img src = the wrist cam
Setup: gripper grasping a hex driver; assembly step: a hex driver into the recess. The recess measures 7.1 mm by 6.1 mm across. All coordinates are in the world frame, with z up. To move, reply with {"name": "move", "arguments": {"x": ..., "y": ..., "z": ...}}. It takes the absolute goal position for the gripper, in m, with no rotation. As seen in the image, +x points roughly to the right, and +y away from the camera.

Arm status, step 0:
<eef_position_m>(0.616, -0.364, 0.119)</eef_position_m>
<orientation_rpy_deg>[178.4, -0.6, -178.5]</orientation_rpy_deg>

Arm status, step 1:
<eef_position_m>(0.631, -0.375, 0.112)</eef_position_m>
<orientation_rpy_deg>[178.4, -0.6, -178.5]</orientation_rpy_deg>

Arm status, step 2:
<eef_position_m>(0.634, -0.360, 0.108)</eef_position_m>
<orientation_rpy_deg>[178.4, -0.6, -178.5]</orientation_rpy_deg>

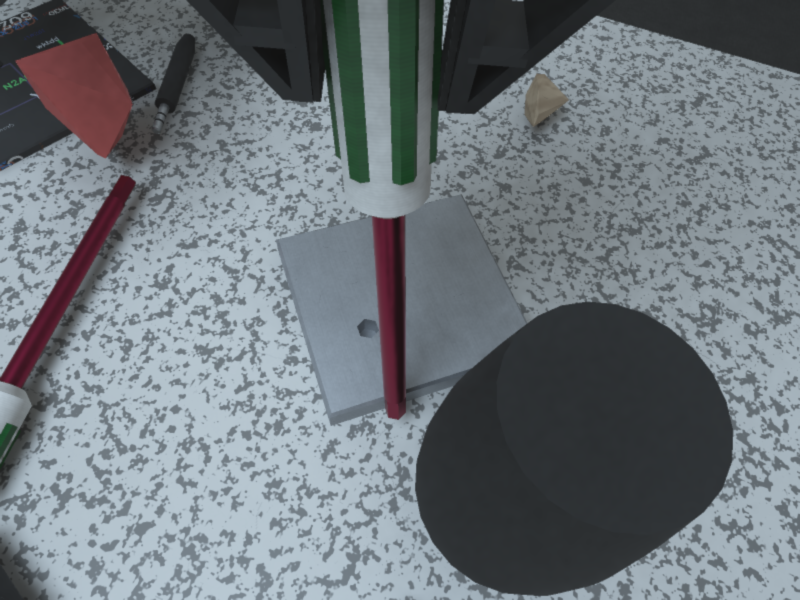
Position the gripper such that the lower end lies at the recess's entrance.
{"name": "move", "arguments": {"x": 0.624, "y": -0.334, "z": 0.107}}

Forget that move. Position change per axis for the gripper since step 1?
(0.003, 0.015, -0.004)

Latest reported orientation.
[178.4, -0.6, -178.5]
